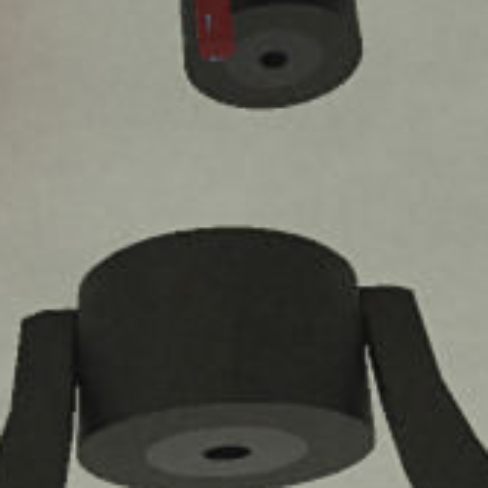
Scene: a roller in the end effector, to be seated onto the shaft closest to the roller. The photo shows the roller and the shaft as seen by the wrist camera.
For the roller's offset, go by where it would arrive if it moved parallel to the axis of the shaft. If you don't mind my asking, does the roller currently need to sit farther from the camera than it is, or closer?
closer

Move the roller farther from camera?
No

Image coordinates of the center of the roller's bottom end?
(217, 288)

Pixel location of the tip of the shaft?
(217, 50)

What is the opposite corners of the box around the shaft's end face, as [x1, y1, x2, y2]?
[199, 39, 234, 60]

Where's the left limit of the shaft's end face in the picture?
(199, 51)

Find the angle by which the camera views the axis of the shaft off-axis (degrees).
54 deg

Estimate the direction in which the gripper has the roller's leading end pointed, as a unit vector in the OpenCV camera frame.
[-0.05, -0.87, 0.49]

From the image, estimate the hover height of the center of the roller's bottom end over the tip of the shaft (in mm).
30.1 mm

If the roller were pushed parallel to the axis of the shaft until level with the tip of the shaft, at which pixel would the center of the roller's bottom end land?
(200, 84)

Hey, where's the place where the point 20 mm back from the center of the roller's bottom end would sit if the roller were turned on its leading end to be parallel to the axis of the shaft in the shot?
(230, 447)
